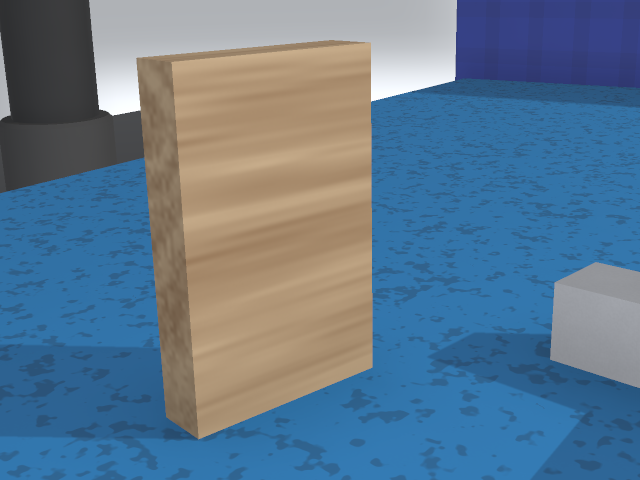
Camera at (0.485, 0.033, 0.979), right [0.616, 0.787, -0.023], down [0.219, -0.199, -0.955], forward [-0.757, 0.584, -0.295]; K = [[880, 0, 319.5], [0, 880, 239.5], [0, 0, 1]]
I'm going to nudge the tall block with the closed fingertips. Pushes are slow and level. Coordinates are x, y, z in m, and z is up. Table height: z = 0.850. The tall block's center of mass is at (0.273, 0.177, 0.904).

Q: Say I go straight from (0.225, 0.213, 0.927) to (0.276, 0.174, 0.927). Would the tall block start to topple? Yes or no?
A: Yes

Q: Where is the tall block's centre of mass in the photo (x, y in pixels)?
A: (268, 230)
